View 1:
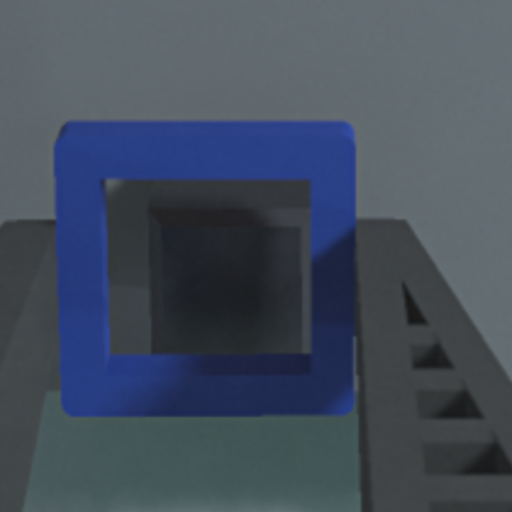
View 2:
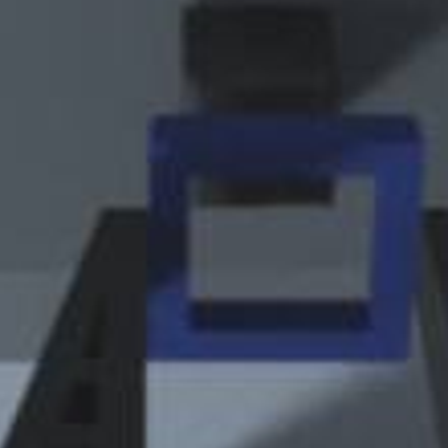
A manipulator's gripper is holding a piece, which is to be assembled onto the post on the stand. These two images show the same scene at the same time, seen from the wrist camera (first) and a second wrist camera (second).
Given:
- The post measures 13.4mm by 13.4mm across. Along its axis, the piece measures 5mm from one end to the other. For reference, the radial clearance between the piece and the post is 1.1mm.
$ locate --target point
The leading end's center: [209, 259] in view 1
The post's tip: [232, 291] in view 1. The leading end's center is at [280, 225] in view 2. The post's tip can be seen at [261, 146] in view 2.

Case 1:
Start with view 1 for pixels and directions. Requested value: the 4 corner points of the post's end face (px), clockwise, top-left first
[161, 226], [301, 226], [301, 354], [164, 354]
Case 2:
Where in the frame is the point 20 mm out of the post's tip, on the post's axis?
[219, 399]
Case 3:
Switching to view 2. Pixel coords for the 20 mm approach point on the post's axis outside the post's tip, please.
[275, 267]
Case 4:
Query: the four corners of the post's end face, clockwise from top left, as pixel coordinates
[197, 89], [327, 88], [323, 201], [196, 202]
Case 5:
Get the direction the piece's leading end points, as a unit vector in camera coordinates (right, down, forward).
[0.00, -0.54, 0.84]
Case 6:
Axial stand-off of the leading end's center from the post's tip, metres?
0.0053 m
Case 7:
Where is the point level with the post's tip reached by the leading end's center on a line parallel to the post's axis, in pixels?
[276, 195]
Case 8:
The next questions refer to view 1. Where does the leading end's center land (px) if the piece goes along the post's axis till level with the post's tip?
[212, 234]
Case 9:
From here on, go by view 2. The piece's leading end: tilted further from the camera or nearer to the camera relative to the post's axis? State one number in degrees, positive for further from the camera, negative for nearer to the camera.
-3.6
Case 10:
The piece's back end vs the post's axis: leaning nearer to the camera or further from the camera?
further
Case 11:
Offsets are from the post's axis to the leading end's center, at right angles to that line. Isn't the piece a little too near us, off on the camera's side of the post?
No
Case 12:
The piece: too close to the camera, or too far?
Too far
